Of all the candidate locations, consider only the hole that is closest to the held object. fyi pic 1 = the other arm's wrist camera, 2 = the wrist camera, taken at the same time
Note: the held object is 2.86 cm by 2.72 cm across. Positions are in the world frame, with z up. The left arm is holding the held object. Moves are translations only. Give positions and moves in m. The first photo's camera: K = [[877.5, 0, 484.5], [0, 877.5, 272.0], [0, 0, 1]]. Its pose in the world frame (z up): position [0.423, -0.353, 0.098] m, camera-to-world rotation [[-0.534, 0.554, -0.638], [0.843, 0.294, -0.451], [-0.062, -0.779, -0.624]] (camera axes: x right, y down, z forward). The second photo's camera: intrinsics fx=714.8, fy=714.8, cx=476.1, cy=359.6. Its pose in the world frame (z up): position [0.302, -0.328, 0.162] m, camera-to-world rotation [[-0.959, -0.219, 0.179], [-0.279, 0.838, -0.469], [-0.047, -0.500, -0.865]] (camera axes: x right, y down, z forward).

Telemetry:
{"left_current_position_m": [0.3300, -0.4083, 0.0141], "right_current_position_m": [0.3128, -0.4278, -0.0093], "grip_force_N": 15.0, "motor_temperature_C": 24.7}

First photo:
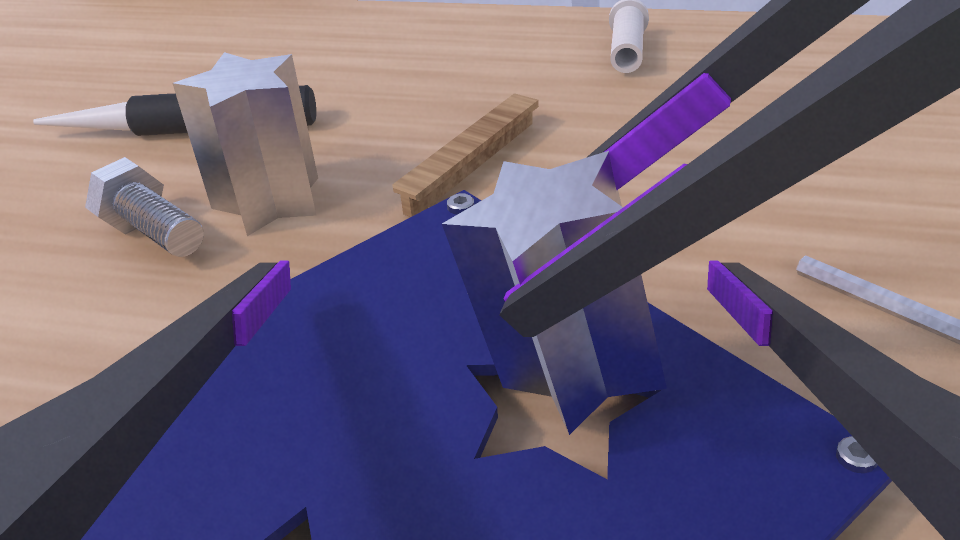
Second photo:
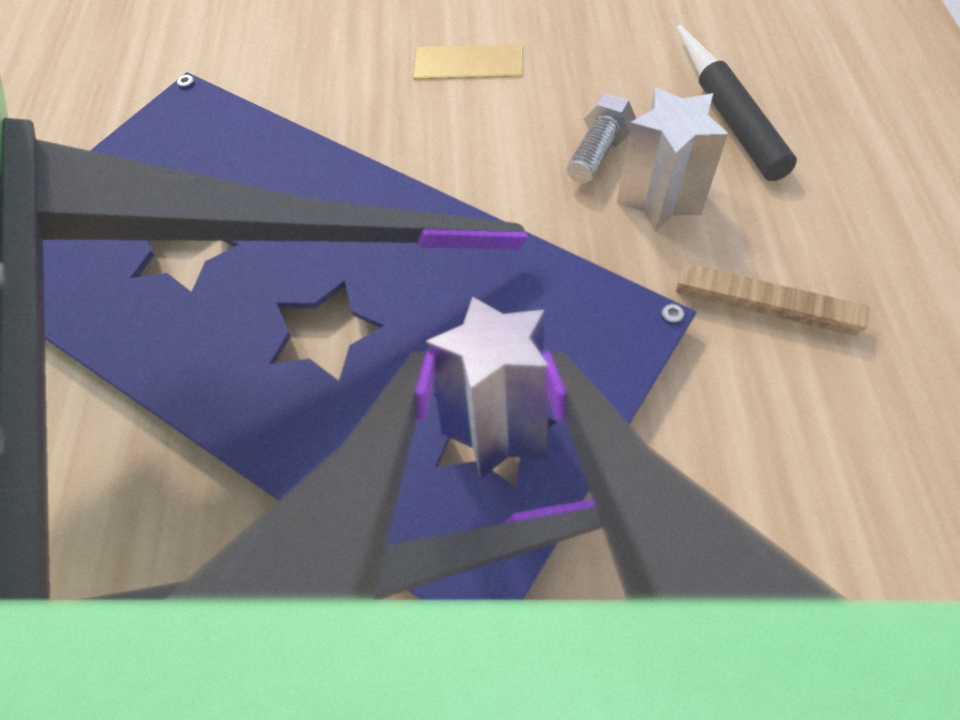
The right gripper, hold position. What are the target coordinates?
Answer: [0.3128, -0.4278, -0.0093]
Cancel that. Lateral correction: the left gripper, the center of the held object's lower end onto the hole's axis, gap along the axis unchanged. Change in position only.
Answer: [0.0039, -0.0041, 0.0000]
